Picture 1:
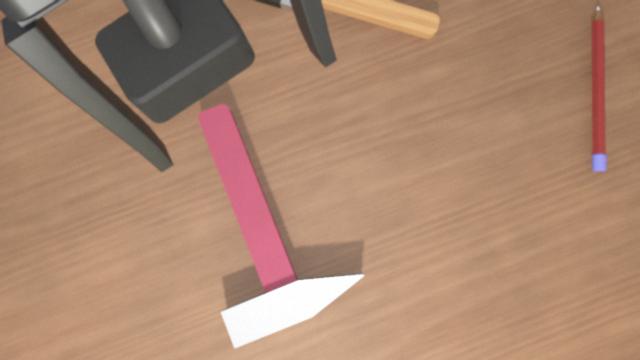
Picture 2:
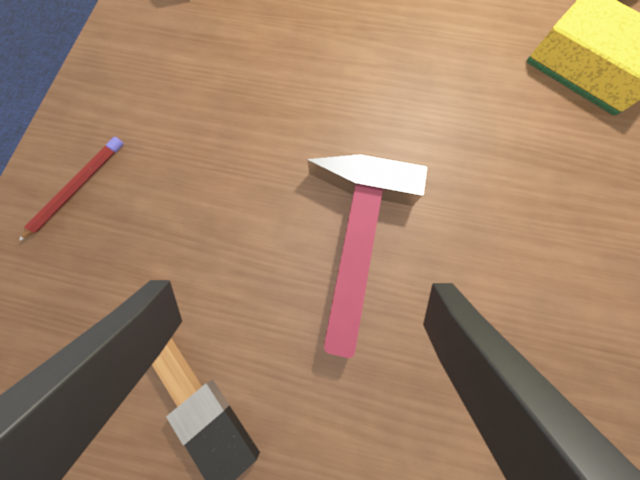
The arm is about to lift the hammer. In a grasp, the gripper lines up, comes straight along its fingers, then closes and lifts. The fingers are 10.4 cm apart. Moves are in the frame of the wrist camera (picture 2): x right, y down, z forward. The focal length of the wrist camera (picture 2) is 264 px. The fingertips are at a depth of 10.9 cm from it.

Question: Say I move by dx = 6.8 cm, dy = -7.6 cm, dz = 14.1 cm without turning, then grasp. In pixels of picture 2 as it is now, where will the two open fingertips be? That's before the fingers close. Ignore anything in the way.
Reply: (328, 187) and (438, 187)

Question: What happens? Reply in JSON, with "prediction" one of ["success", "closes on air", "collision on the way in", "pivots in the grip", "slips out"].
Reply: {"prediction": "success"}
